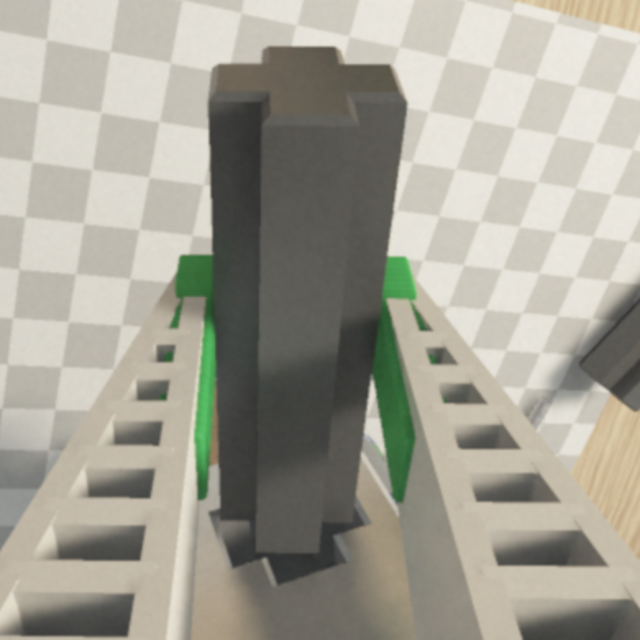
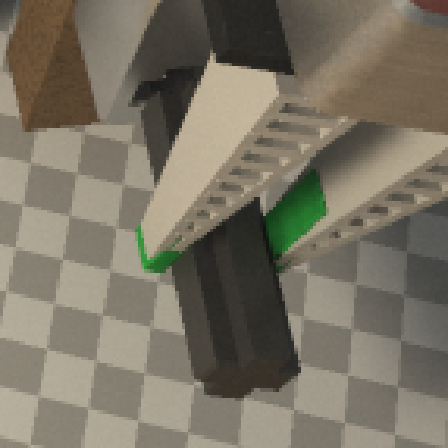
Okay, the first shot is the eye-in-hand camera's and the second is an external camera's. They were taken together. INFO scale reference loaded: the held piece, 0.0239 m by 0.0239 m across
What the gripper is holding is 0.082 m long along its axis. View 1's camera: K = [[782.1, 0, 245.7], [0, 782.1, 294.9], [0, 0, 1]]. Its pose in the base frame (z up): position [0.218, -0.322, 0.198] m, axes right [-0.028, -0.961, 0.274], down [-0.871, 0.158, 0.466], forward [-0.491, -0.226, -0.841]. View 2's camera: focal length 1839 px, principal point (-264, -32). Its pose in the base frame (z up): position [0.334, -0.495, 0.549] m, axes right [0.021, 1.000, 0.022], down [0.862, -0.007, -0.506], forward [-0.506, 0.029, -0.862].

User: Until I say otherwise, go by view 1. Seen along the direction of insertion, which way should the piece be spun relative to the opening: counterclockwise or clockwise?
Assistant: It should be spun counterclockwise.
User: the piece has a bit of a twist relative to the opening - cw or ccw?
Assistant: cw
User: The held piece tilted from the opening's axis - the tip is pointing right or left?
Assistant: Left
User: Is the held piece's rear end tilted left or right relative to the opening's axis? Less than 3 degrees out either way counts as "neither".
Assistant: Right
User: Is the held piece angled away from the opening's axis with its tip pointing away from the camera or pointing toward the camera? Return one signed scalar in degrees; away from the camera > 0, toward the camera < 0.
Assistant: +7
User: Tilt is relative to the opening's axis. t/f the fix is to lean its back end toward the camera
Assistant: false
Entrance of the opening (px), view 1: (287, 517)
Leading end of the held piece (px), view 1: (285, 500)
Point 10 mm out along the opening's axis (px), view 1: (282, 479)
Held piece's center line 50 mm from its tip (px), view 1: (295, 285)
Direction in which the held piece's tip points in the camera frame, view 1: [0.00, 0.80, 0.60]
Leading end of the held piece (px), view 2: (187, 104)
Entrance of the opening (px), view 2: (182, 89)
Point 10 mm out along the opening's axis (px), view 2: (191, 122)
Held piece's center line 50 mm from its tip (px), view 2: (222, 264)
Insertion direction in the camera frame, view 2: [-0.13, -0.86, 0.50]
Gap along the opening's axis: 4.6 mm
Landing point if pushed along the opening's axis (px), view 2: (183, 89)
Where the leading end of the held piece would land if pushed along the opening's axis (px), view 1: (287, 517)
